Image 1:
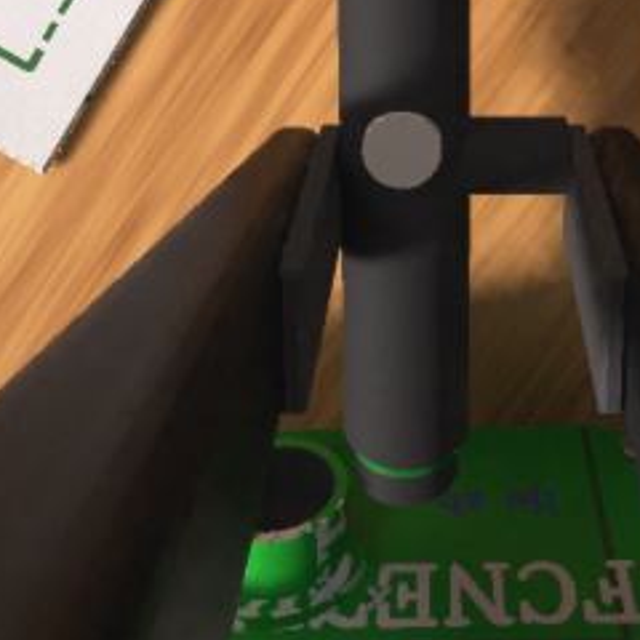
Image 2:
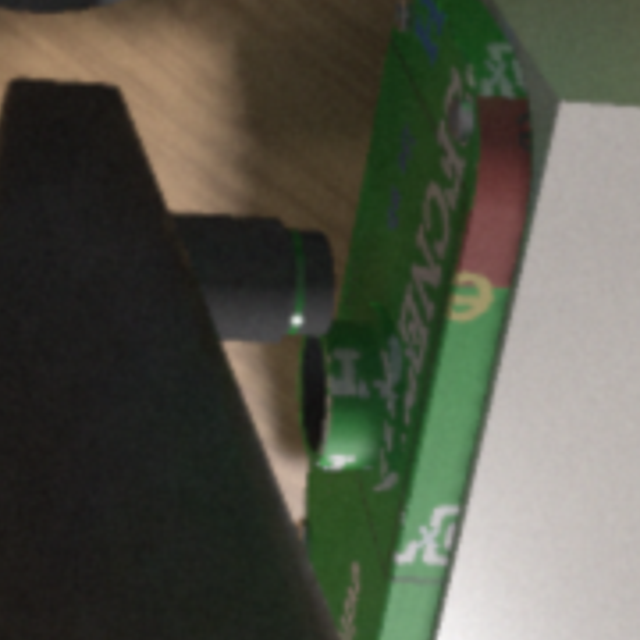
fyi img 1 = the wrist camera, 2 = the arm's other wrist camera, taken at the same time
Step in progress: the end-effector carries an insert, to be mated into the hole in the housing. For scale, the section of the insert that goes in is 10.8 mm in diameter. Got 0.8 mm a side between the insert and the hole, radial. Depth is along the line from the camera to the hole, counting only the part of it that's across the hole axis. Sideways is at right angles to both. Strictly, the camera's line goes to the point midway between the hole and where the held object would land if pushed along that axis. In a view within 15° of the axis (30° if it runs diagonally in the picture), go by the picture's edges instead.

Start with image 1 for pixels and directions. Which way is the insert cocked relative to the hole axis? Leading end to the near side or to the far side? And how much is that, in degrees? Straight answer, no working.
far side, 0.1°
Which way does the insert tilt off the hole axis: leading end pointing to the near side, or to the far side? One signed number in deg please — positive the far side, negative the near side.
0.1
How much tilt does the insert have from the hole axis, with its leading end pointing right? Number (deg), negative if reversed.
0.0
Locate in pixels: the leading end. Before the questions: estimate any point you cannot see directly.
(407, 470)
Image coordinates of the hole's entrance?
(275, 487)
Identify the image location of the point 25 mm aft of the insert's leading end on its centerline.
(405, 247)
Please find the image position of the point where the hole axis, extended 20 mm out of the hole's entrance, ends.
(270, 308)
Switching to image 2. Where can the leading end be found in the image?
(323, 282)
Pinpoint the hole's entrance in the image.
(313, 390)
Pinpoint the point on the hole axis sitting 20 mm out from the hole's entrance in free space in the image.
(138, 381)
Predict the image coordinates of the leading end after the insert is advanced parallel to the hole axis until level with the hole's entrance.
(330, 282)
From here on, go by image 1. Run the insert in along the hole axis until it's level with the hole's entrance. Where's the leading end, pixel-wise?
(407, 477)
